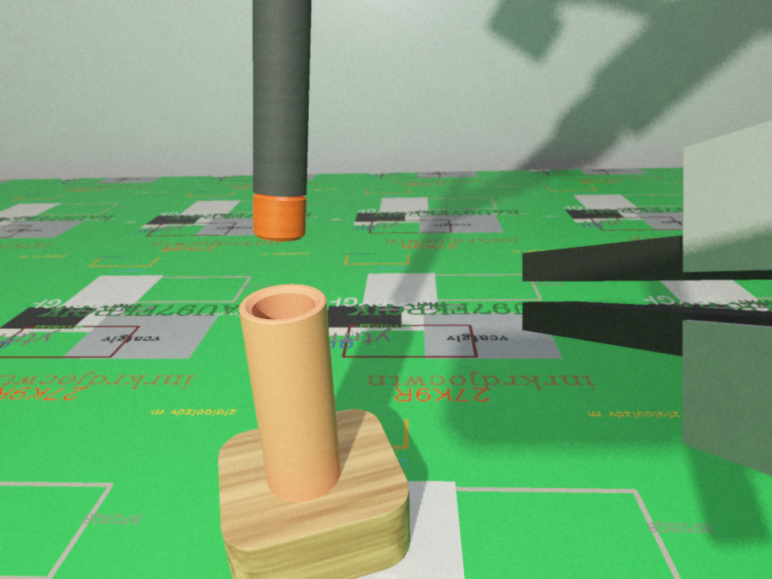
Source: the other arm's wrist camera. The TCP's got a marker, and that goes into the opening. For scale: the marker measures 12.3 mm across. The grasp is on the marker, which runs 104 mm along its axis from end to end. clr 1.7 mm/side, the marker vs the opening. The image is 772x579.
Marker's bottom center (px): [279, 236]
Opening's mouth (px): [283, 301]
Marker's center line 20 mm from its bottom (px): [280, 150]
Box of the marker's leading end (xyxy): [257, 232, 301, 241]
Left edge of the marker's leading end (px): [257, 236]
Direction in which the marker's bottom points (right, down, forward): [-0.07, 0.96, 0.29]
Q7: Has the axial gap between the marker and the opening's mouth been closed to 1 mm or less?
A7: No
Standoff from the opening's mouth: 16.2 mm
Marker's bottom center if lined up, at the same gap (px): [275, 240]
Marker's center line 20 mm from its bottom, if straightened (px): [269, 152]
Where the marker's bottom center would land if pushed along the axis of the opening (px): [286, 297]
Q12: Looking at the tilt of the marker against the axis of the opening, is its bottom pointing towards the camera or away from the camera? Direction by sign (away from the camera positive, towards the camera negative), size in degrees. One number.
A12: -7
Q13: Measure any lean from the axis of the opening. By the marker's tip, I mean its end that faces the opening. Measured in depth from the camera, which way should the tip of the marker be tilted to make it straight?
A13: Away from the camera
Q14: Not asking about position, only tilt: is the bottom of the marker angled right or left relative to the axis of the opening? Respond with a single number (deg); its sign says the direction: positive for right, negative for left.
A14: -7
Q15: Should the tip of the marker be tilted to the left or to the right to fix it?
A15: The tip should be tilted to the right.
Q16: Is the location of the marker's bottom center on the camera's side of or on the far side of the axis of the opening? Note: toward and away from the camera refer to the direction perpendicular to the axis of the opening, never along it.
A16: Far side
